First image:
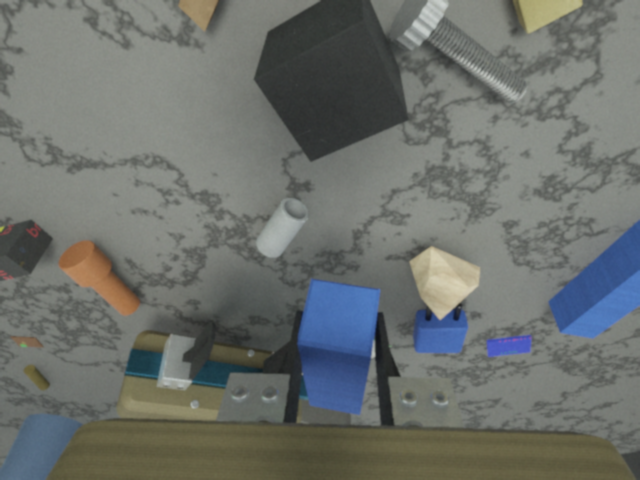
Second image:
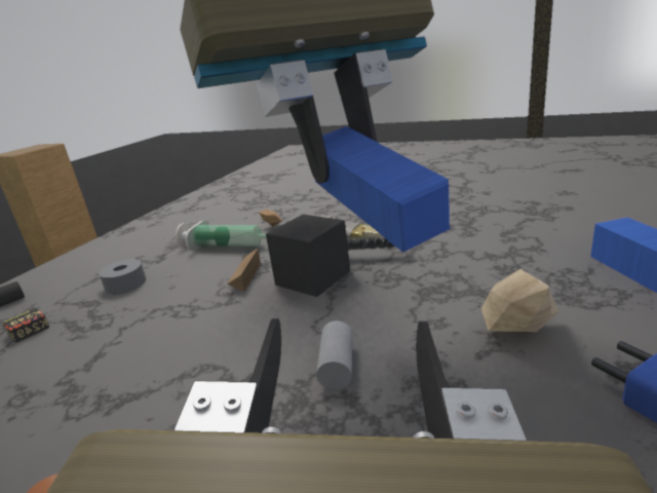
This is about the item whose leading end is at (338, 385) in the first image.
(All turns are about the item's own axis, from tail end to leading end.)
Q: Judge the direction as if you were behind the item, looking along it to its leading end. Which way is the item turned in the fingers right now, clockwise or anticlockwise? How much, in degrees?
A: 9° clockwise
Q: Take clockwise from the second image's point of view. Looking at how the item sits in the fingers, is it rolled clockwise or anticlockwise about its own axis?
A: anticlockwise
